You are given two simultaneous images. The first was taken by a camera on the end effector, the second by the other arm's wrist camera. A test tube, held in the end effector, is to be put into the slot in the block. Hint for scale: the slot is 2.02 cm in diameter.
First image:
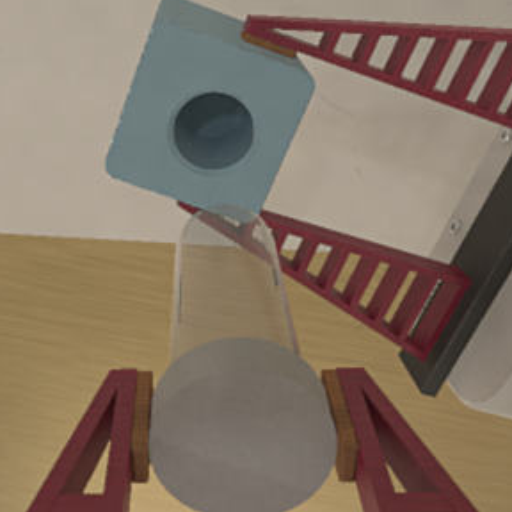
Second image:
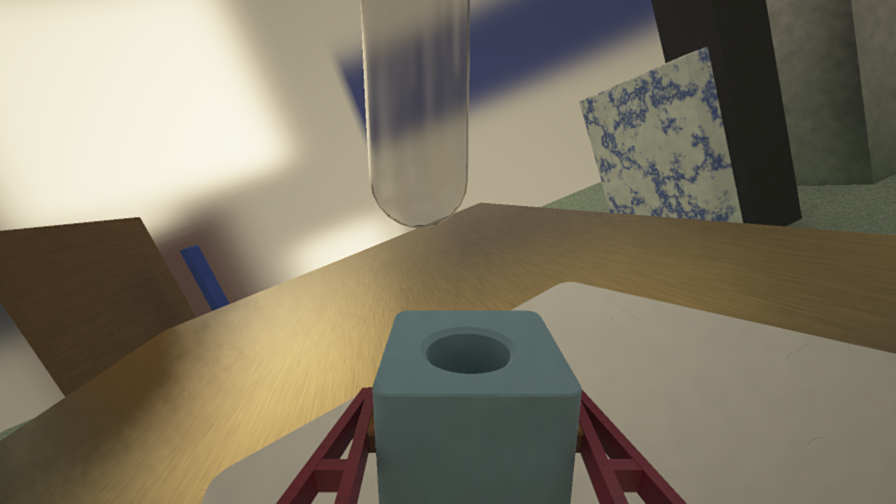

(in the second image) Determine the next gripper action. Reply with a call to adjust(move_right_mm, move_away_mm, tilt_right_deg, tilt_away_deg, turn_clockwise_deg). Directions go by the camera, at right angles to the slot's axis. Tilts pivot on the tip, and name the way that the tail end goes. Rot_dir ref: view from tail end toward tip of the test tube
adjust(10.6, 5.1, 0, 0, 0)
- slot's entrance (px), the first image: (213, 133)
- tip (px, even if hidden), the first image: (223, 232)
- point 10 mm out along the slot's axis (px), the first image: (215, 146)
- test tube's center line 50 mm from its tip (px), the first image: (237, 392)
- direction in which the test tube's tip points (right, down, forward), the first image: [0.02, -0.33, 0.94]
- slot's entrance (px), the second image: (468, 347)
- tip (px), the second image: (420, 226)
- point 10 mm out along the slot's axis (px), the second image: (468, 308)
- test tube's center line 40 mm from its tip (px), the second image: (415, 9)
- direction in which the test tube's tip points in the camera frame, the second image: [0.00, 0.97, 0.24]
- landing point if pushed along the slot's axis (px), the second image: (422, 358)
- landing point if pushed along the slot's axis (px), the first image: (217, 178)

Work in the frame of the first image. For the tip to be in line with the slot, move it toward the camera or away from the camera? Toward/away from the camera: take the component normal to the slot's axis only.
toward

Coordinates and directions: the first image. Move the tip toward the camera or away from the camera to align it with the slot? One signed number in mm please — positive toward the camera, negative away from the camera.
12
